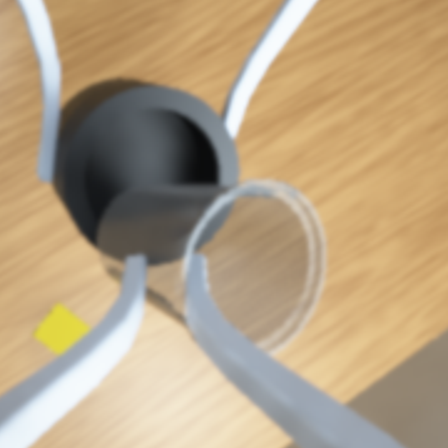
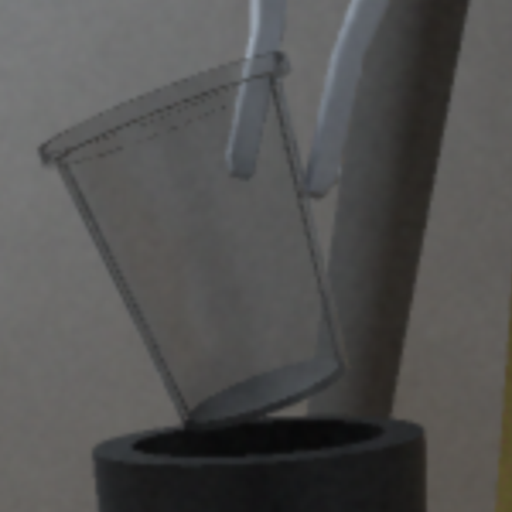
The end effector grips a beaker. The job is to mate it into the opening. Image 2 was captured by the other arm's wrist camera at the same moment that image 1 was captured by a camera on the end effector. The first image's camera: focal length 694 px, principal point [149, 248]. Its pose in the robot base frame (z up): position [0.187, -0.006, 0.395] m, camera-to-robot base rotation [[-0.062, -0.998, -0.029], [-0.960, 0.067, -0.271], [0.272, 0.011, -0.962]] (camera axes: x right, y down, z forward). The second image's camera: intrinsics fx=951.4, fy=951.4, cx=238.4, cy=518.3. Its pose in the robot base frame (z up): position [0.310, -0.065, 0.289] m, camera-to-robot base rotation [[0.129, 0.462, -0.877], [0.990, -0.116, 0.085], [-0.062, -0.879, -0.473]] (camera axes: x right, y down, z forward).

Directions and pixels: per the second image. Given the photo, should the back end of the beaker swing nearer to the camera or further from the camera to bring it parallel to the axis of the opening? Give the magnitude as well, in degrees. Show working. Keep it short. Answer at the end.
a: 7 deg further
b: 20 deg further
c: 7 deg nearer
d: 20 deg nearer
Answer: If it were straight, the beaker would be seen about 85° from end-on
It's seen about 78° from end-on
Its back end leans 85 - 78 = 7° nearer to the camera, so its tip points further from the camera
Answer: a
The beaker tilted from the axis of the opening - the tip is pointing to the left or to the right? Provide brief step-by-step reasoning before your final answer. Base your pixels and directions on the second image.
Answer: Tip at [265, 395]
30 mm back along its center line: [188, 182]
If it were straight, that would be at [252, 170]
The difference has a component of 63.7 px to the left
At about 7.56 px/mm, that's 63.7 / 7.56 = 8.4 mm
Its back end leans asin(8.4 / 30) = 16° that way, so its tip points to the right
Answer: right
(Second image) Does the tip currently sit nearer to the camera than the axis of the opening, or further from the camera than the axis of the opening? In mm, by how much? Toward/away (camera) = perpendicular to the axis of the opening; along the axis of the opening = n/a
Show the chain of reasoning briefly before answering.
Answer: The second image: tip at [265, 395], opening at [257, 436]
The first image: tip at [145, 237], opening at [154, 179]
Let g be the gap along the axis, d the offset away from the second image's camera, and s the offset to the right in the second image
s ≈ 1.4 mm
In the second image it looks 5.7 mm out along the axis: 0.99 g + 0.13 d = 5.7
In the first image it looks 12.0 mm across the axis (down is positive): 0.87 d + 0.49 s = 12.0
Solving: g = 4.0 mm, d = 13.0 mm
Answer: 13.0 mm further
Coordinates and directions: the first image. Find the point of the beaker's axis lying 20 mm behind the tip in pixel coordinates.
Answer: [195, 253]
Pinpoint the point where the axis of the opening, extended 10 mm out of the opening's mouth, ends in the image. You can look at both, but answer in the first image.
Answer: [165, 188]
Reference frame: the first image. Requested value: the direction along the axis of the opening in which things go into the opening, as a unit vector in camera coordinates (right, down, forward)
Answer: [-0.25, -0.28, 0.93]
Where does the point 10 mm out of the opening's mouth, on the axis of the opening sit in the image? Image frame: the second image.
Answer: [253, 357]
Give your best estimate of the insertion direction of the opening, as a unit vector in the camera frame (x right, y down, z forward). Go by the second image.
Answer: [0.06, 0.97, 0.22]
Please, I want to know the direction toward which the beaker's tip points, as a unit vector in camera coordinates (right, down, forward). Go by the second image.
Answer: [0.34, 0.89, 0.31]
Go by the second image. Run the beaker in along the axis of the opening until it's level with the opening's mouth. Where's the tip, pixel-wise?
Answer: [267, 423]
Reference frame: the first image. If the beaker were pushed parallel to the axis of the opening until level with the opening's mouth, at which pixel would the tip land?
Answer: [140, 233]
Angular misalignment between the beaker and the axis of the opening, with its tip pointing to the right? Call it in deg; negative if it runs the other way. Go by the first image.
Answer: -17
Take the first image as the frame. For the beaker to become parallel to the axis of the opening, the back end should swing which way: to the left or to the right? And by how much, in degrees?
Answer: 17 deg left
